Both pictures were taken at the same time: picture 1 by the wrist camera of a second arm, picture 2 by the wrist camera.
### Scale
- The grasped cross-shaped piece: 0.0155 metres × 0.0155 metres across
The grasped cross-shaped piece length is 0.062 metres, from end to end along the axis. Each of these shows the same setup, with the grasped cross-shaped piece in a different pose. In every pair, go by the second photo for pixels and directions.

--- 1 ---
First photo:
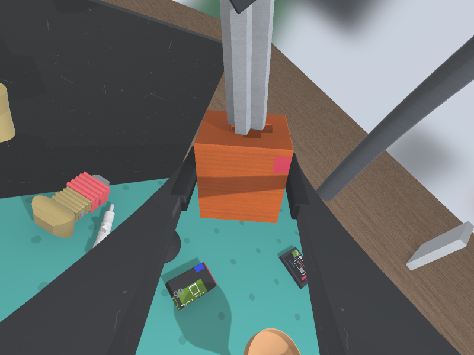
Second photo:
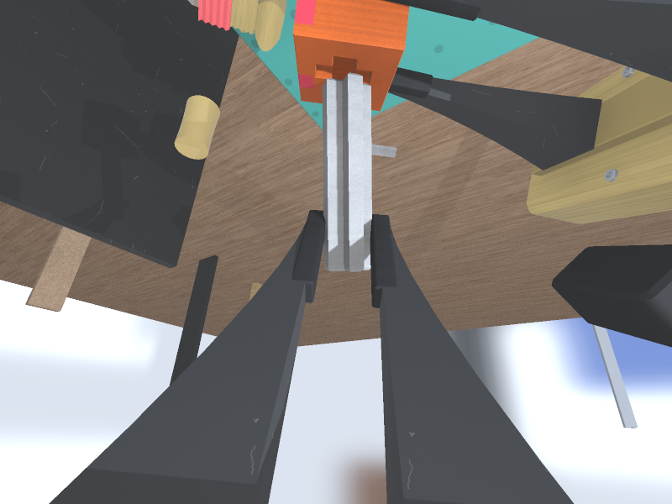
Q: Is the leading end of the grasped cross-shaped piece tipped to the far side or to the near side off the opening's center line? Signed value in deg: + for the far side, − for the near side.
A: -4
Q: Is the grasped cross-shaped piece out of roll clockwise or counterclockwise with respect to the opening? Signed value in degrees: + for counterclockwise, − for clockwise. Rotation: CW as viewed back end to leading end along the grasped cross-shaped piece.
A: -16
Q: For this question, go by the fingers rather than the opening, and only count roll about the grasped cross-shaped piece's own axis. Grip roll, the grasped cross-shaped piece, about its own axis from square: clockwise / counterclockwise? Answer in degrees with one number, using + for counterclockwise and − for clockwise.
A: -20
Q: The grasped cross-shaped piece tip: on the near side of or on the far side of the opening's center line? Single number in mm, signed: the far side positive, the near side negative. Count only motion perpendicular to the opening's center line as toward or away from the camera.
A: 2.3
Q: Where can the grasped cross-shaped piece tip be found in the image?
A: (346, 83)
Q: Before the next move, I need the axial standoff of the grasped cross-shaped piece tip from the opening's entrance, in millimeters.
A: 1.4 mm

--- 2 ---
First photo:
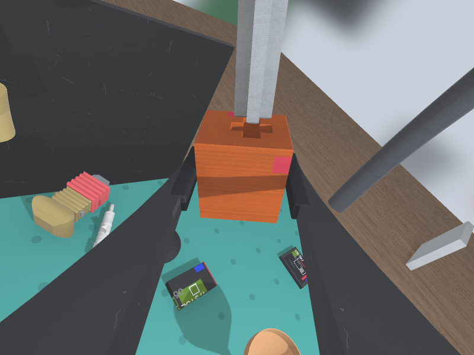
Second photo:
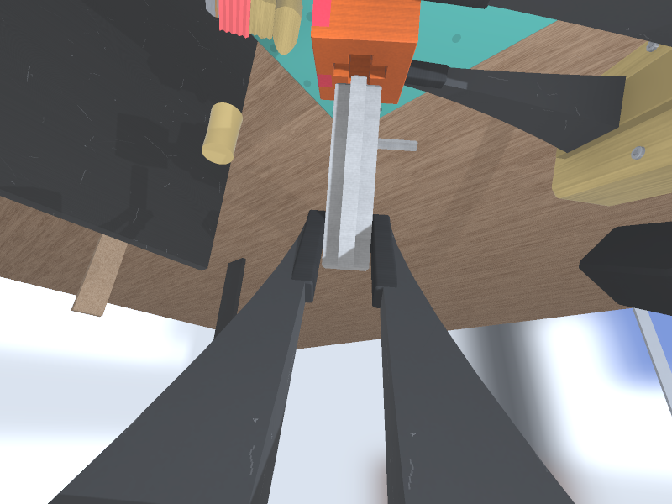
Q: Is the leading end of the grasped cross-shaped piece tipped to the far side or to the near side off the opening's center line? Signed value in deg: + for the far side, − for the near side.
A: 0
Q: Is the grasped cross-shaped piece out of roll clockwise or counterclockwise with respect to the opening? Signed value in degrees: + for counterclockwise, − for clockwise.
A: 0
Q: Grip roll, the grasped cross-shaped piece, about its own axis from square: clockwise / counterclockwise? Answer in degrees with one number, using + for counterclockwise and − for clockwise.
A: 0
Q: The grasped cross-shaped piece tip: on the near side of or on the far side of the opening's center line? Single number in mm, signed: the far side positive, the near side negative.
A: 0.0
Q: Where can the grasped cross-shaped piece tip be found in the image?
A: (358, 86)
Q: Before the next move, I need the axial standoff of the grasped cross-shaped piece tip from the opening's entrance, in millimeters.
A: 5.3 mm

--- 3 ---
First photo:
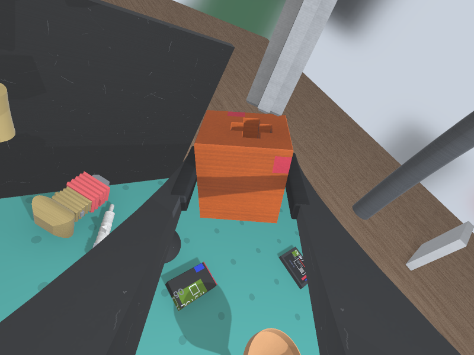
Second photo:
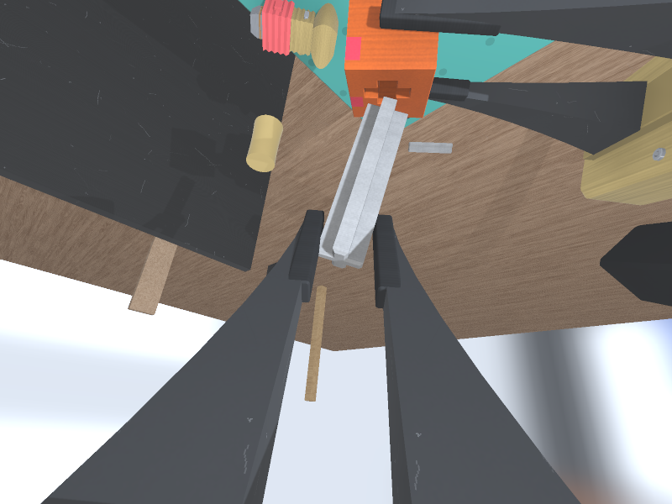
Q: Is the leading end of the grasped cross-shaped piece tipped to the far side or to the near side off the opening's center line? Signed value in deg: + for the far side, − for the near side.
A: 19
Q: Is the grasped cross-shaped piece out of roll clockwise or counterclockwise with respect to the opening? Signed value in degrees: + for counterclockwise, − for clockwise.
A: -6
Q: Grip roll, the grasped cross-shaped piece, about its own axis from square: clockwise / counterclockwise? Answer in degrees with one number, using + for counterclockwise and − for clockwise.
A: -2
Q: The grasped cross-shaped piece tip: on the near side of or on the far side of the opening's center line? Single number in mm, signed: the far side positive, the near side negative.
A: -4.0
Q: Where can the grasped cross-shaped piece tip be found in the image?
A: (387, 111)
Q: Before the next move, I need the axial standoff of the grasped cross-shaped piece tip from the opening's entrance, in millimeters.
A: 9.1 mm

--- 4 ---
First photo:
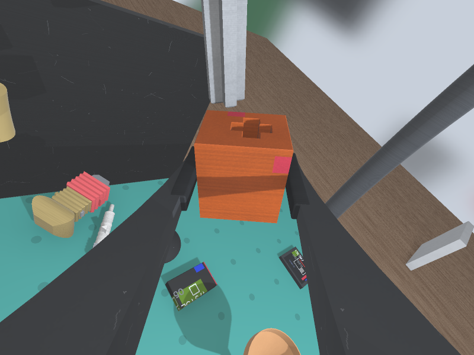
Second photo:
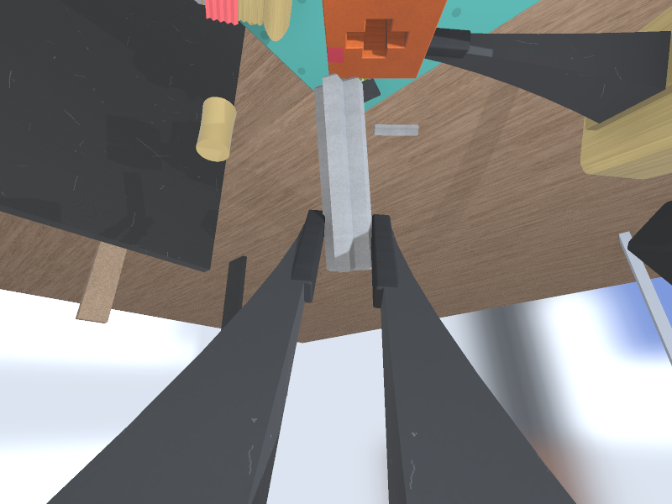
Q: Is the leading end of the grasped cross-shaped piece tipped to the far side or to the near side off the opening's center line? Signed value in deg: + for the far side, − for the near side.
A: -2
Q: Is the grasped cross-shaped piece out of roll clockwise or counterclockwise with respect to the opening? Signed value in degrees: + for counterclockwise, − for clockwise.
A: 19
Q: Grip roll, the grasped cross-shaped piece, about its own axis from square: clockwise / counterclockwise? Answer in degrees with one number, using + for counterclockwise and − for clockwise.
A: 19
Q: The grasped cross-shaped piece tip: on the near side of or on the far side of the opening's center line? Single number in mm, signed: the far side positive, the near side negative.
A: 11.8
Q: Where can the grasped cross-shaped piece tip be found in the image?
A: (338, 83)
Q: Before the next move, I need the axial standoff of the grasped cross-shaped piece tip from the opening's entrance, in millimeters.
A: 6.7 mm

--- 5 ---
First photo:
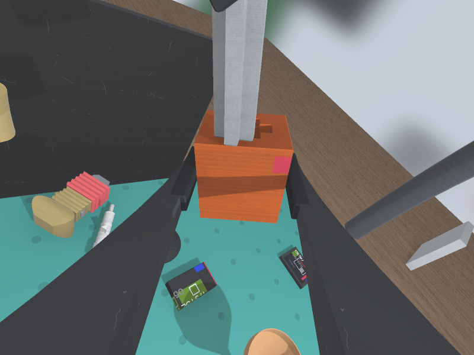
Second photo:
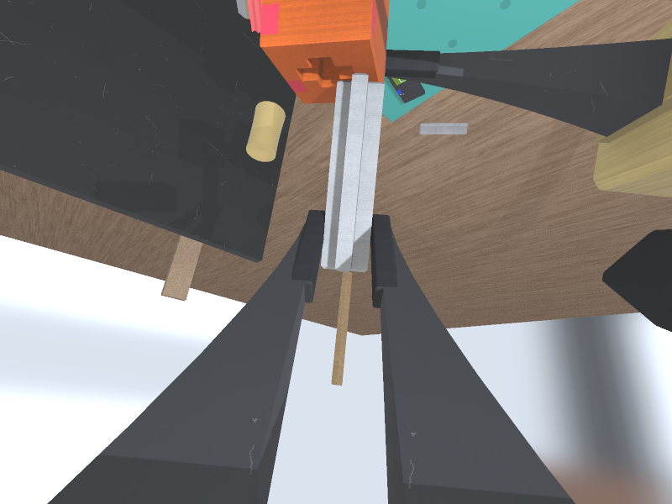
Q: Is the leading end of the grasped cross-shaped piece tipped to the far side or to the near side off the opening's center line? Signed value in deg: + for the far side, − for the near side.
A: 0
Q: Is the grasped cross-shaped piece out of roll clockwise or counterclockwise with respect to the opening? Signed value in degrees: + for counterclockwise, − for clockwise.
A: -7
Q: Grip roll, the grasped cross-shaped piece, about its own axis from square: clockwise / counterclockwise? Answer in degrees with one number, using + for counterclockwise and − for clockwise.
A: 4
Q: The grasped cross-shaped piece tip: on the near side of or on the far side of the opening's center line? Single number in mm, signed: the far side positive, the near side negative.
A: 4.3
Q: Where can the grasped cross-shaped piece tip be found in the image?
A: (361, 83)
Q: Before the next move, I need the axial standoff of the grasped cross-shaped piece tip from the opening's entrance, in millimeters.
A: 0.3 mm

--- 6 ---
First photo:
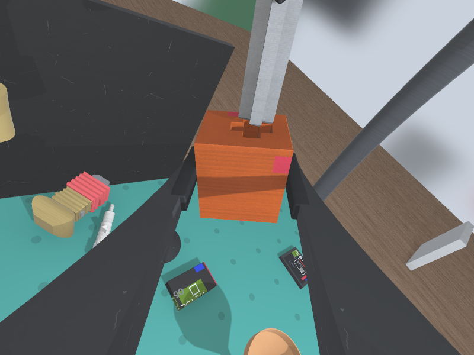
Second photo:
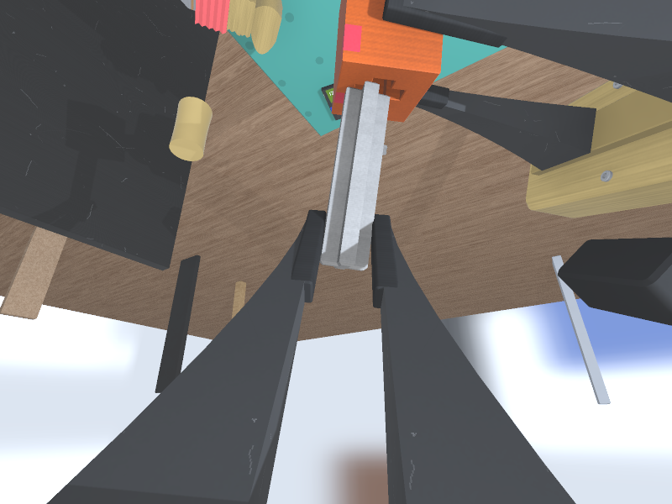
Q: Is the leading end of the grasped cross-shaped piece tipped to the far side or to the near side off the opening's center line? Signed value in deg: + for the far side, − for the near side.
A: 6
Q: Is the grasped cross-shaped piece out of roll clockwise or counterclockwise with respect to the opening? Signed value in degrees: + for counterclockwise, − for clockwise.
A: -2
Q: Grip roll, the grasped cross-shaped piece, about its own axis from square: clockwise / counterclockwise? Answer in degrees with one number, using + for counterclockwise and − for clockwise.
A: -9
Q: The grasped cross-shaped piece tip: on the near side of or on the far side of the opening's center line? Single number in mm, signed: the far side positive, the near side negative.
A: -2.2
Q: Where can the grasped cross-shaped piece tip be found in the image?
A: (367, 93)
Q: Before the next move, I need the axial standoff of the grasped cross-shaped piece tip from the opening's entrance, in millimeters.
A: 1.7 mm
